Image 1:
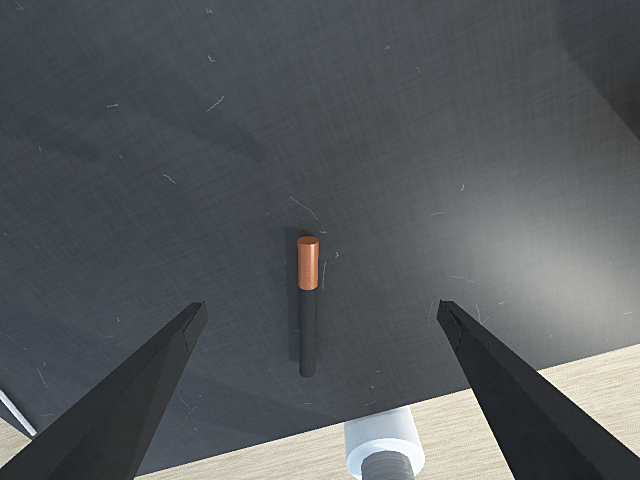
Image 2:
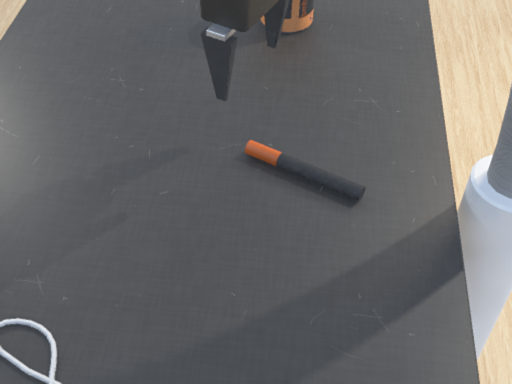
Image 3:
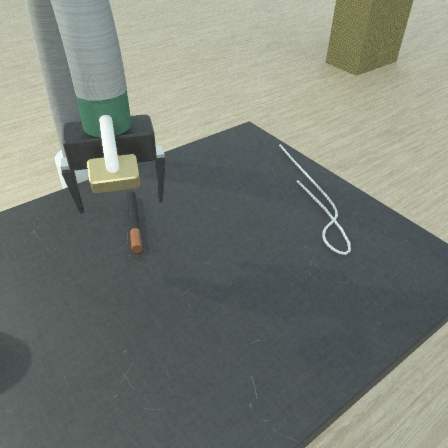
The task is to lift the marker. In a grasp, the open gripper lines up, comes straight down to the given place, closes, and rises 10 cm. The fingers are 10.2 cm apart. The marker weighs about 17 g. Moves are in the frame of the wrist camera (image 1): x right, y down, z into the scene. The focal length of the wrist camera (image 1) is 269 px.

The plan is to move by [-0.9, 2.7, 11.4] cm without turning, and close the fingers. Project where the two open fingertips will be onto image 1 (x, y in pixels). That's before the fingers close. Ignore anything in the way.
[251, 306] and [369, 306]

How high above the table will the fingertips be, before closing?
0.8 cm

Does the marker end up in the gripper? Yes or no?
Yes

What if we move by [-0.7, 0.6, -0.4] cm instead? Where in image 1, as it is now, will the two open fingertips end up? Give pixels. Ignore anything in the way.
[185, 326] and [424, 325]

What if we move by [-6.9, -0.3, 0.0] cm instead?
[51, 304] and [282, 303]

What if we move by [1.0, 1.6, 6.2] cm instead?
[259, 310] and [411, 309]

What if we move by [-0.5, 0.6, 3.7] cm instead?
[224, 303] and [401, 302]
